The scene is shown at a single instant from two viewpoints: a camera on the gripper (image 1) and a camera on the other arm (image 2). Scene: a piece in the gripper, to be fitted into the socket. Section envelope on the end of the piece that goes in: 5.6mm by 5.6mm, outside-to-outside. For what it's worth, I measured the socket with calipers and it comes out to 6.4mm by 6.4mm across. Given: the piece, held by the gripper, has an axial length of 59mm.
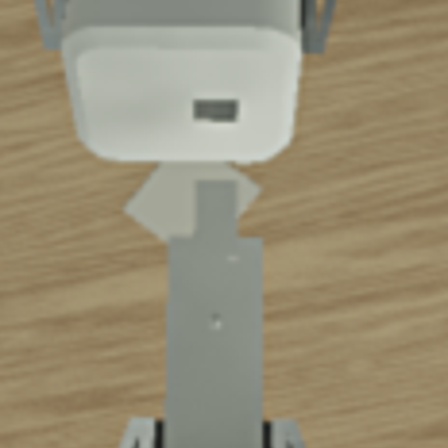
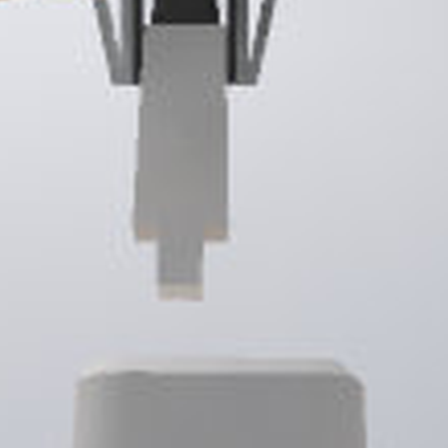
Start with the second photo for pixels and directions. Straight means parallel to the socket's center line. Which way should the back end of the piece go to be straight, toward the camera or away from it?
Toward the camera, by 4.2°.
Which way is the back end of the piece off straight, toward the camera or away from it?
Away from the camera, by 4.2°.
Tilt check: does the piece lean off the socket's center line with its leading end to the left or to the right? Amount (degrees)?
Left, 0.2°
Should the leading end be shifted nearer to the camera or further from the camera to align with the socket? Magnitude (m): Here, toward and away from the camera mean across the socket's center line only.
0.0000 m
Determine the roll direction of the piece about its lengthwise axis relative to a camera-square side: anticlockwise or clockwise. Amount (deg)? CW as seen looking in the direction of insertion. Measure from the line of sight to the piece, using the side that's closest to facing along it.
Unclear from this view: somewhere between 33.0° clockwise and 10.0° anticlockwise. A closer look or another angle would help.
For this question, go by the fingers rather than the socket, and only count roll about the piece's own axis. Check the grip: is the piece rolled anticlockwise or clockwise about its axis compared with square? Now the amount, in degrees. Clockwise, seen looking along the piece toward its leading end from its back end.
Unclear from this view: somewhere between 19.0° clockwise and 23.0° anticlockwise. A closer look or another angle would help.
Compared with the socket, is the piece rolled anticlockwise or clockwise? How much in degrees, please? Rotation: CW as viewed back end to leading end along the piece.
Hard to tell from this view: somewhere between 27.0° clockwise and 16.0° anticlockwise. I'd look again from closer, or from another side.
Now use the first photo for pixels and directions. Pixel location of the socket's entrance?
(215, 110)
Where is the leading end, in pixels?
(216, 187)
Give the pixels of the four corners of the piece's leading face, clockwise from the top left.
(195, 179), (237, 180), (236, 195), (195, 195)
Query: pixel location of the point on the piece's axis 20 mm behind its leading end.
(214, 336)
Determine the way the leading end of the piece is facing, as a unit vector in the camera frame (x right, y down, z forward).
[0.02, -0.86, 0.51]
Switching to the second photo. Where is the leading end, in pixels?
(180, 292)
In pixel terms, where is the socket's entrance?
(180, 390)
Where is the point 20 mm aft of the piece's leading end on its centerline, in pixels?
(182, 149)
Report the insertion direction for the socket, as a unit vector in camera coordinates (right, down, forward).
[-0.01, 0.88, -0.47]
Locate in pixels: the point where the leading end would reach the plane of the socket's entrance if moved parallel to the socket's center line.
(178, 390)
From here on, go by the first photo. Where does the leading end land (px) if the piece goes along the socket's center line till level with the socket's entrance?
(217, 110)
